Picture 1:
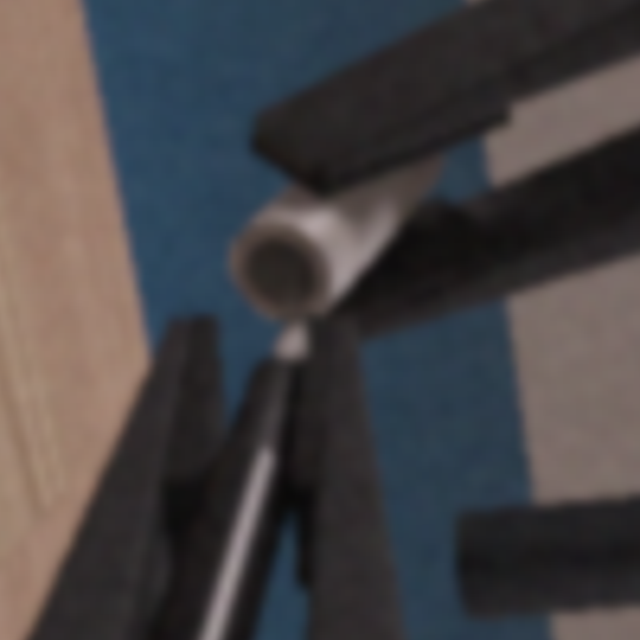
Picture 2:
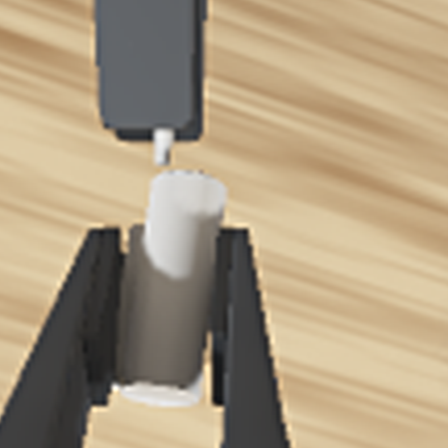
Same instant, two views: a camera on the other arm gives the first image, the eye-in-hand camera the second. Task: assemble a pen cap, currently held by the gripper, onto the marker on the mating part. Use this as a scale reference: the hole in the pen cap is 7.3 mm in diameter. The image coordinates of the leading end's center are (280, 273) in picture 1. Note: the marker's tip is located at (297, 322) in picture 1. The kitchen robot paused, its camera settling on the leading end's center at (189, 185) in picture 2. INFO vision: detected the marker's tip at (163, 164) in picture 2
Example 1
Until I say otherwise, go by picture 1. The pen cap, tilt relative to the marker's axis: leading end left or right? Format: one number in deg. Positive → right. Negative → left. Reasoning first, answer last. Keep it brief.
Leading end at (280, 273)
20 mm back along its center line: (360, 189)
If it were straight, that would be at (315, 167)
The difference has a component of 49.5 px right
At about 9.77 px/mm, that's 49.5 / 9.77 = 5.1 mm
Its back end leans asin(5.1 / 20) = 15° that way, so its leading end points left
Final answer: -15

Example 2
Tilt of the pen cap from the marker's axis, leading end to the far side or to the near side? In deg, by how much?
near side, 1°

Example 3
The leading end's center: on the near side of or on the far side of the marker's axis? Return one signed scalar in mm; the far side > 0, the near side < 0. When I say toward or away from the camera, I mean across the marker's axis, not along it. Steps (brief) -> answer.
Picture 1: leading end at (280, 273), marker at (297, 322)
Picture 2: leading end at (189, 185), marker at (163, 164)
Let g be the gap along the axis, d the offset away from picture 1's camera, and s the offset to the right in picture 1
s ≈ -2.9 mm
In picture 1 it looks 3.9 mm out along the axis: 0.59 g - 0.81 d - 0.01 s = 3.9
In picture 2 it looks 3.0 mm out along the axis: 0.97 g + 0.09 d - 0.2 s = 3.0
Solving: g = 2.8 mm, d = -2.8 mm
Final answer: -2.8

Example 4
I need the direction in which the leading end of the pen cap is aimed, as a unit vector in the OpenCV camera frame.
[-0.33, 0.48, -0.81]

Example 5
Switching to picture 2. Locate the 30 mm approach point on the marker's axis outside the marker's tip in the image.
(160, 378)

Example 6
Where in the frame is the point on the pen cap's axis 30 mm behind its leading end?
(160, 389)

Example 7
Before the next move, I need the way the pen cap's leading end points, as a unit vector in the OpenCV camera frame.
[0.09, -0.93, 0.35]

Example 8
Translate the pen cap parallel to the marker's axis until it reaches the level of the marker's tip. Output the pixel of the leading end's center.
(190, 167)

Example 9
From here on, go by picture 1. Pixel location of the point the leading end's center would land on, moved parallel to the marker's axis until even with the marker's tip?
(275, 289)

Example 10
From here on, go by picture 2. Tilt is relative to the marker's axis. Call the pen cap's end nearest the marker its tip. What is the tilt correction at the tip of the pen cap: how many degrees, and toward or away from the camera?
13° toward the camera

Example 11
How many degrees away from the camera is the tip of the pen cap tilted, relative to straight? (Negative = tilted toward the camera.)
13°
